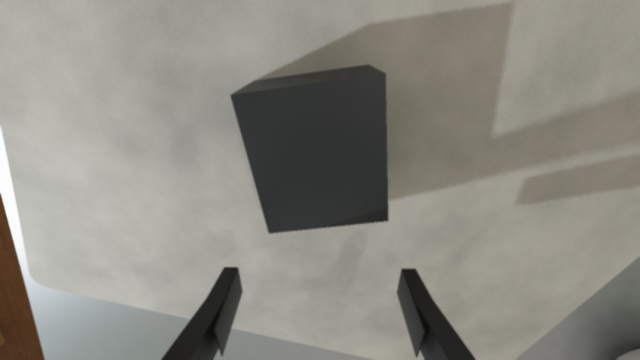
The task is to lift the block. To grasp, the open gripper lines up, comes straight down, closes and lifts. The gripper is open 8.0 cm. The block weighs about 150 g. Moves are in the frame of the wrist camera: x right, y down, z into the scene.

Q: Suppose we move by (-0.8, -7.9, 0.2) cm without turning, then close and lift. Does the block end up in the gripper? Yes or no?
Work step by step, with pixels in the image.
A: Open fingertips: (225, 123) and (381, 124)
Their height above the table: 1.4 cm
Way in: clear.
The fingers overlap it by 2.7 cm from their tips.
Width at the pads: 6.2 cm
Once gripped, the pads press on it about 5° from head-on.
Weight: about 150 g
Center of mass: (318, 148), 1.1 cm horizontally from the middle of where it's gripped
The pads can hold that.
Answer: Yes

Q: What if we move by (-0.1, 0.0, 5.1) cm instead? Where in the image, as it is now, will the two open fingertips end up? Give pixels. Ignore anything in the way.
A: (261, 252) and (376, 253)

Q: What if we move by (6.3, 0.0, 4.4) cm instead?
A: (353, 255) and (473, 256)
